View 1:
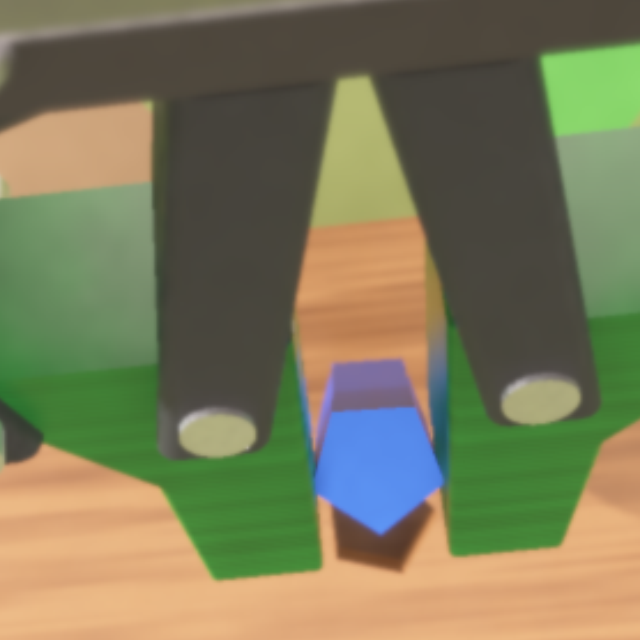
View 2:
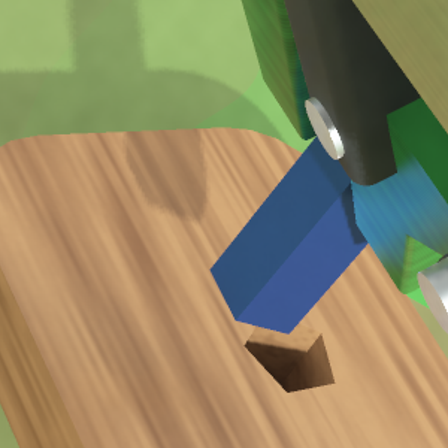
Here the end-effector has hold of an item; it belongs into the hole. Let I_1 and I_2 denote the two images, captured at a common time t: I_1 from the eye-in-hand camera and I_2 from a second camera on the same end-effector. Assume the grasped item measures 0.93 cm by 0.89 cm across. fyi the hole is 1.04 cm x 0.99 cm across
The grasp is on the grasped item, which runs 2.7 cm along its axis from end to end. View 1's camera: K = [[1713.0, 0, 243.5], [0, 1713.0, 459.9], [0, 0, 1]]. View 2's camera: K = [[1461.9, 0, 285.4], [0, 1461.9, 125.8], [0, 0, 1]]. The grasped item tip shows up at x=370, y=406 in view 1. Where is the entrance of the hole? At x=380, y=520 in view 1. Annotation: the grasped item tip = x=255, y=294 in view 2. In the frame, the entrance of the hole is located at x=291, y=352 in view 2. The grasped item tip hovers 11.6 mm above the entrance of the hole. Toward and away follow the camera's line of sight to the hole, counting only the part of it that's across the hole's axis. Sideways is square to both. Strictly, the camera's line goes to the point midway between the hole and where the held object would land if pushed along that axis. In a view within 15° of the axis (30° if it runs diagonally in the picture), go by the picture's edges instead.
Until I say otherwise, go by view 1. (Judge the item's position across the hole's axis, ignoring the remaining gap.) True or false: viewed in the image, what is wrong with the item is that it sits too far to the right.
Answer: False

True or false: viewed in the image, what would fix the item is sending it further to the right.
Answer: True

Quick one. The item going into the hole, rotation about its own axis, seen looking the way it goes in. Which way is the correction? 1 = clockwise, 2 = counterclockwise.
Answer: 2

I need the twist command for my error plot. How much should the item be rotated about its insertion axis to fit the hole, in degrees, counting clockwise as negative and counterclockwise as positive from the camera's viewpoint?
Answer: 20.1°

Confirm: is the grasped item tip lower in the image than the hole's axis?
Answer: No

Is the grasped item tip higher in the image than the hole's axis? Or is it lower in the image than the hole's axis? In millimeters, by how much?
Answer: Higher, 11 mm

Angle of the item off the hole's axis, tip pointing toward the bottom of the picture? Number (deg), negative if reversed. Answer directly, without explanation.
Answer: -5.3

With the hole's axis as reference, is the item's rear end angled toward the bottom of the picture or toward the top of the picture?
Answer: Down

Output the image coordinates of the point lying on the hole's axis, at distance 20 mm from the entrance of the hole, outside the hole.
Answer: x=385, y=552

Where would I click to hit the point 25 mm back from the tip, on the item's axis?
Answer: x=376, y=461

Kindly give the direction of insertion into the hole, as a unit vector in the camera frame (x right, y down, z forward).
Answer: [0.06, -0.09, 0.99]

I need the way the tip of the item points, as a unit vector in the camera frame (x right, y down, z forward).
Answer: [0.06, -0.18, 0.98]

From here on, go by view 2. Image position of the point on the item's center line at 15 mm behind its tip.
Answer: x=344, y=187

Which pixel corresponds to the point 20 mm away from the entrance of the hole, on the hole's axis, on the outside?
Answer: x=388, y=225

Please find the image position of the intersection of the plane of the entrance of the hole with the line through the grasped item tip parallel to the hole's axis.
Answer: x=202, y=367

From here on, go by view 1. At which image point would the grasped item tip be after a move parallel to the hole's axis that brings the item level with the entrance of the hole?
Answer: x=368, y=399

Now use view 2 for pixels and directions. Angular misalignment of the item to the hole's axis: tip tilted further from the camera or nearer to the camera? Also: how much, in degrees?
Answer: Nearer, 4.1 degrees

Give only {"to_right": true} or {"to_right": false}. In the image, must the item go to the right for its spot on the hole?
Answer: {"to_right": true}

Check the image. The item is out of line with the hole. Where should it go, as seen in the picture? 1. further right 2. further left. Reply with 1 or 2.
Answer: 1
